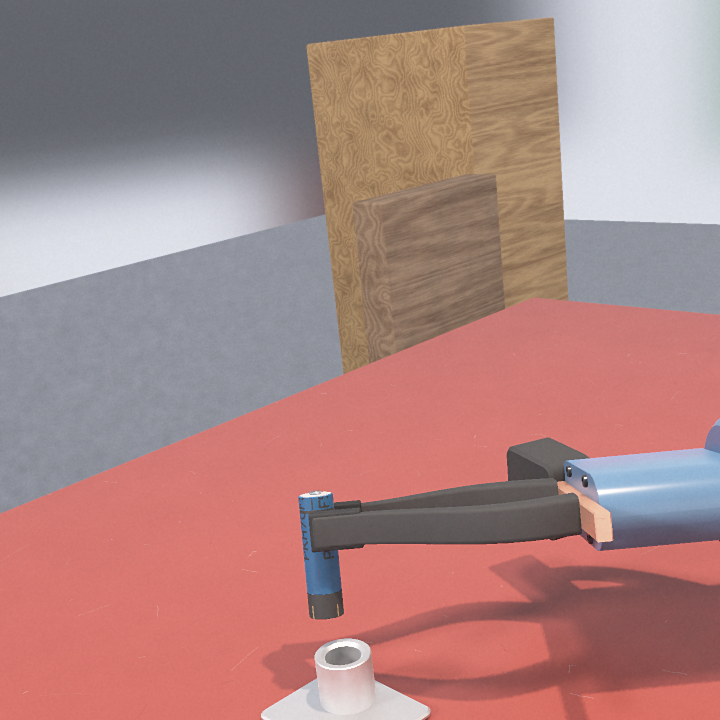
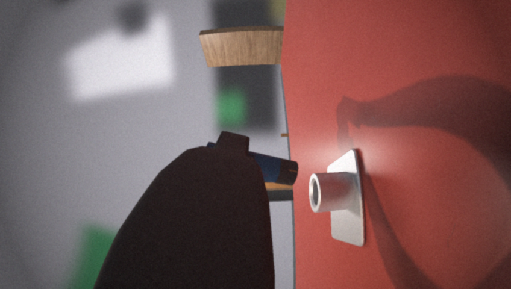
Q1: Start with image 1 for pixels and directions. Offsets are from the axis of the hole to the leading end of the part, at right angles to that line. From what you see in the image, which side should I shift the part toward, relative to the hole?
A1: The right
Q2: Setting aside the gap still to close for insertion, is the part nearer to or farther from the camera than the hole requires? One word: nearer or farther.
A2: farther
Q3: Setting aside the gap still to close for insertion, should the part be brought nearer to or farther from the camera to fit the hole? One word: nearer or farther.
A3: nearer
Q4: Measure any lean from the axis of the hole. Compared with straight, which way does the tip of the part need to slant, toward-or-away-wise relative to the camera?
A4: Away from the camera
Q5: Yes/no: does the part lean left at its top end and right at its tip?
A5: no
